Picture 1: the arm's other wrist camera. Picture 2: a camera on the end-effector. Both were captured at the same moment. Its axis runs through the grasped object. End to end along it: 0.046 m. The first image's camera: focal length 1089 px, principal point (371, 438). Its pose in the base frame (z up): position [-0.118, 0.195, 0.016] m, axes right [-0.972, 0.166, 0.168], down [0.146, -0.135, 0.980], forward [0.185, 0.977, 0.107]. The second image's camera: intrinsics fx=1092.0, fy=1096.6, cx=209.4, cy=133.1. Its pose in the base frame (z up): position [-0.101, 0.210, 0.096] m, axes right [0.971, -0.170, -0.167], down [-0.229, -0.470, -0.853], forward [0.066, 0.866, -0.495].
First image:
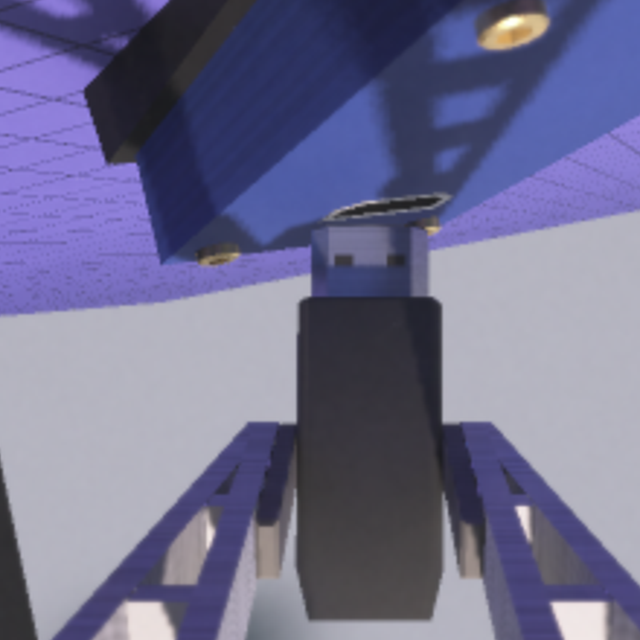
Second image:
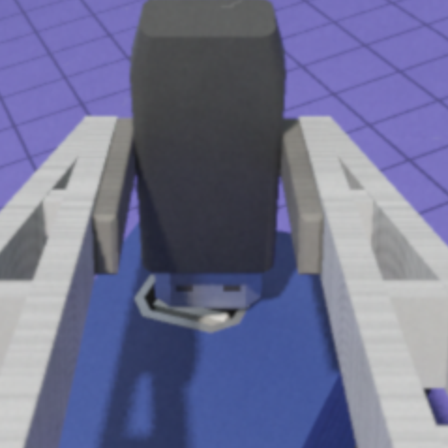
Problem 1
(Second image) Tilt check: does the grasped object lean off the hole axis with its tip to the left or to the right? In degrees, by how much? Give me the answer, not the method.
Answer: 11 degrees left

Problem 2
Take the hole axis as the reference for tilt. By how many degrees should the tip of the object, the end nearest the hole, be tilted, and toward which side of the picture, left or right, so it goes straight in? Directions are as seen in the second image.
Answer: 11° to the right

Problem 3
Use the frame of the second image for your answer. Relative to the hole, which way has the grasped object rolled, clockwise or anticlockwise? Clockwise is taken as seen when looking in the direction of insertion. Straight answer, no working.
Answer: Anticlockwise

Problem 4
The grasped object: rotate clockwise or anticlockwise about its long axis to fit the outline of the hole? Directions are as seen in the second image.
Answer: Clockwise
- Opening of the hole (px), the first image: (391, 206)
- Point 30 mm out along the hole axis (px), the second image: (129, 132)
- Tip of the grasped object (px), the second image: (208, 295)
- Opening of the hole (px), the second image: (189, 305)
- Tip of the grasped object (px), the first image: (369, 230)
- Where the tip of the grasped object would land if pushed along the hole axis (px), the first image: (364, 209)

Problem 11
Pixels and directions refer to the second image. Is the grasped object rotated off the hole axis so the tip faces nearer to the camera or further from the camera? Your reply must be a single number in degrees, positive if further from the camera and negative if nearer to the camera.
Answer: 9

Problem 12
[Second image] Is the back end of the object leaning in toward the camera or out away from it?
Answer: toward
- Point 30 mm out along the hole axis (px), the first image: (448, 446)
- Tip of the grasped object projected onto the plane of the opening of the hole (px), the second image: (212, 308)
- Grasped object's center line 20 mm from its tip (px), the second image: (208, 191)
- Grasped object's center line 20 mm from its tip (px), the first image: (369, 395)
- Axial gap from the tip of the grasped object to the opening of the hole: 2.6 mm
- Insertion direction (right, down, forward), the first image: [-0.23, -0.97, 0.01]

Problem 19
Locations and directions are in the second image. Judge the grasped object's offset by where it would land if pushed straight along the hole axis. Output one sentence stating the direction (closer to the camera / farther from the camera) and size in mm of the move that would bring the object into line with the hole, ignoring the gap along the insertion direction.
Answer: Move it 2.2 mm farther from the camera.

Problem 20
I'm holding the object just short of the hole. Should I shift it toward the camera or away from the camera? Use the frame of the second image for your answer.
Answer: I should shift it away from the camera.

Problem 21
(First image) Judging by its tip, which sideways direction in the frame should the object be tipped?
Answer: Left
